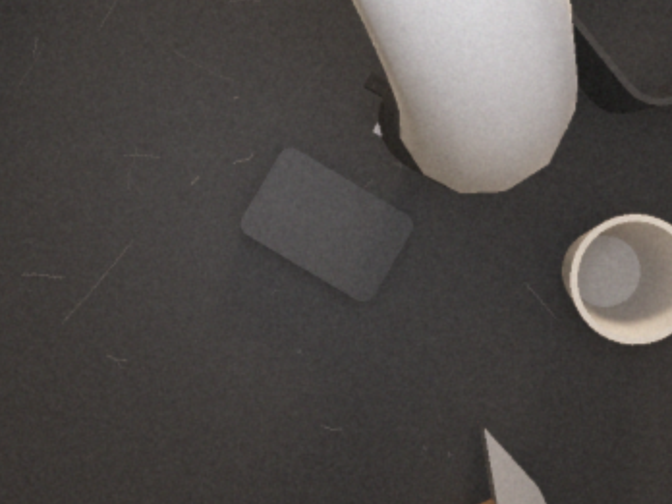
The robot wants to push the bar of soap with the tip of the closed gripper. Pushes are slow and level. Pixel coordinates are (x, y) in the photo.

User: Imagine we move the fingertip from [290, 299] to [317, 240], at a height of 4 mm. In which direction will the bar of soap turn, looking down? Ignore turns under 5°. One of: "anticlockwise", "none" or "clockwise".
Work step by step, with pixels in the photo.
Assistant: In the photo, it goes mostly up.
The center of mass is at [326, 224].
The push's line passes through the center of mass.
Pushing up, through the center of mass, slides it with almost no turn.
Answer: none
